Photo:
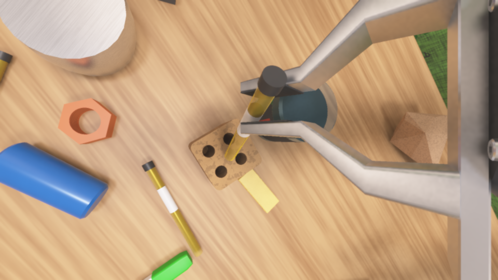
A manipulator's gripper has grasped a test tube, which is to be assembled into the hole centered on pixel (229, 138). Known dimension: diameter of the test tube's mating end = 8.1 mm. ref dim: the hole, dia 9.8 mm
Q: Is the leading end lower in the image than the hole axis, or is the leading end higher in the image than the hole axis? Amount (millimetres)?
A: 14 mm lower
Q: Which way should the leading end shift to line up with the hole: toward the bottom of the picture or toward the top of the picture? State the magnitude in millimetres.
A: 14 mm up
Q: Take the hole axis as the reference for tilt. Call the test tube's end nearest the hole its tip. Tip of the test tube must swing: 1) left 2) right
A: 1
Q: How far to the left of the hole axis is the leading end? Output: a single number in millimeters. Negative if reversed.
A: +1
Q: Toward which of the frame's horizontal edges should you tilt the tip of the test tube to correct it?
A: Toward the top edge
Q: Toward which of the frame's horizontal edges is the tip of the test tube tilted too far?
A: Toward the bottom edge
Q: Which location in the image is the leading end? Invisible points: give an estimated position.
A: (229, 156)
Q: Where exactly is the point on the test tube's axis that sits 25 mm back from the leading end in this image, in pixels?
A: (235, 145)
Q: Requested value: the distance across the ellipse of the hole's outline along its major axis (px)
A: 12
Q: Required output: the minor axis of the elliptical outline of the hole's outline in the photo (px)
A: 12
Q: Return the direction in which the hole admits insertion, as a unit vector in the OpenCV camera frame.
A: [-0.30, 0.00, 0.95]
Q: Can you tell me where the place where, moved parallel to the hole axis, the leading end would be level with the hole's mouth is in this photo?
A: (228, 155)
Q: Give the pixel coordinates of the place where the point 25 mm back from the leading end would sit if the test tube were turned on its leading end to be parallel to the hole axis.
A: (237, 158)
